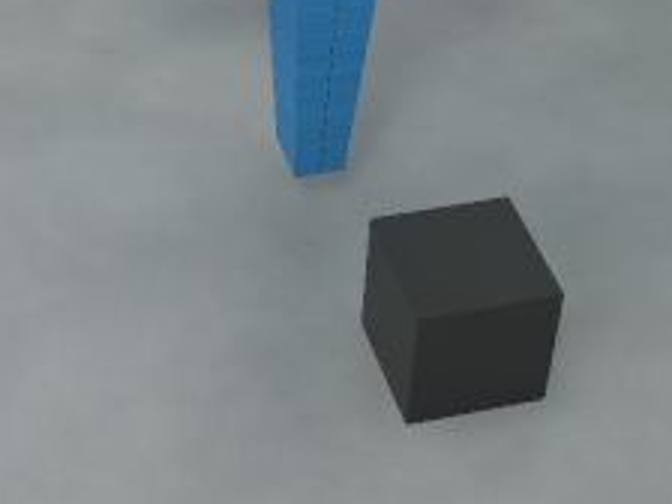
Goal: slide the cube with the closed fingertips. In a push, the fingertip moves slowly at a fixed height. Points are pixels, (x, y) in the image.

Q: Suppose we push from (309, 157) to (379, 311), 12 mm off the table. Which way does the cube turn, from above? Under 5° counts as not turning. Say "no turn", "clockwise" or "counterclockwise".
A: counterclockwise
